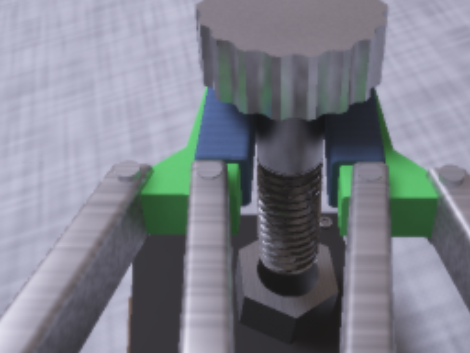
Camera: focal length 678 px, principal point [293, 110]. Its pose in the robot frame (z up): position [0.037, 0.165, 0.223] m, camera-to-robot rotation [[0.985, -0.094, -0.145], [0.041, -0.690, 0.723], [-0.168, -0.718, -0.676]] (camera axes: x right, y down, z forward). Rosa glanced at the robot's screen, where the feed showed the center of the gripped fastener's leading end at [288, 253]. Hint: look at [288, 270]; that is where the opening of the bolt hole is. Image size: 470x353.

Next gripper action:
Tilt the gripped fastener's rear end 8° right and 3° towards the camera, pivoting on its tip. Move the gripped fastener 1 mm right and 3 mm away from the camera. Then push it straight in.
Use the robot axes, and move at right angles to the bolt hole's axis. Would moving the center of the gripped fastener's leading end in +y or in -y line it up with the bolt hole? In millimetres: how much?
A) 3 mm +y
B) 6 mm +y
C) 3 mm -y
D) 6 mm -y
A
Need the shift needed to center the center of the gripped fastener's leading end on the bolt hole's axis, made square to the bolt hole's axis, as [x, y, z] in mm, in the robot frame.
[1.2, 2.8, -0.6]
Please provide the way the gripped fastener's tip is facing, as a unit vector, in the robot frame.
[-0.18, -0.13, -0.98]
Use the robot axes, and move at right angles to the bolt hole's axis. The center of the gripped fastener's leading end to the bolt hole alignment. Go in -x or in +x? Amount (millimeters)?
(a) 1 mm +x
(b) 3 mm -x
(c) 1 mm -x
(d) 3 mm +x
a
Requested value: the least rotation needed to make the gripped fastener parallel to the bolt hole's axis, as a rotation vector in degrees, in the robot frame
[3, 8, -2]
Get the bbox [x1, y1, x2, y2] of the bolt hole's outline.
[257, 245, 318, 297]
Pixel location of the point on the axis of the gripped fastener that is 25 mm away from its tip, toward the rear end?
[289, 182]
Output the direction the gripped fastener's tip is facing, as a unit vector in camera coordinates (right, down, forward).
[-0.01, 0.80, 0.59]
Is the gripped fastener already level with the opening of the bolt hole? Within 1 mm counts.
No
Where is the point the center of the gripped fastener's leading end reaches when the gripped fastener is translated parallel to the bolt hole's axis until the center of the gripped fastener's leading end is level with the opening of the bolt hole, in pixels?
[283, 278]
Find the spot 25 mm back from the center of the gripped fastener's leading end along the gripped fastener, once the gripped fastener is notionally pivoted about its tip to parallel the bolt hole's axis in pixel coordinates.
[303, 188]
